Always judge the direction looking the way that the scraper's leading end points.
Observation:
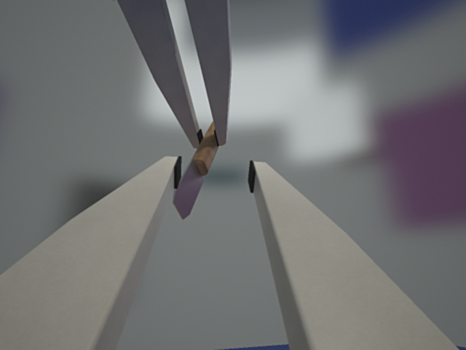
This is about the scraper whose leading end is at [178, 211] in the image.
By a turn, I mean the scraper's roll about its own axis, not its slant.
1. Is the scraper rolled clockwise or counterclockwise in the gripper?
clockwise
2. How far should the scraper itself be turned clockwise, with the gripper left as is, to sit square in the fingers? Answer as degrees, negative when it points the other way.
-9.1
